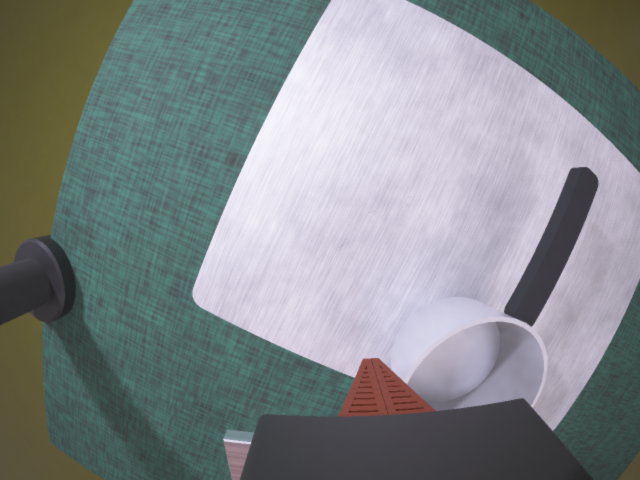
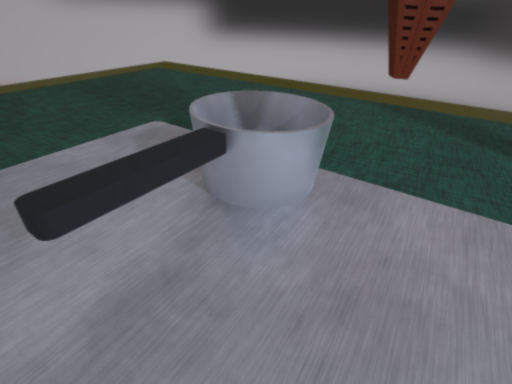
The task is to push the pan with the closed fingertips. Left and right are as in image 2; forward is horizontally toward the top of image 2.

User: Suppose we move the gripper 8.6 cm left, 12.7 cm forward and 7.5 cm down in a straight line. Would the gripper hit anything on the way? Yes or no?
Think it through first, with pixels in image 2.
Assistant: Path of the gripper's tip: [397, 77] to [254, 123]
Height above the table: 10.7 cm to 3.2 cm
After 14.6 cm, a finger hits the pan at [278, 93].
Answer: Yes
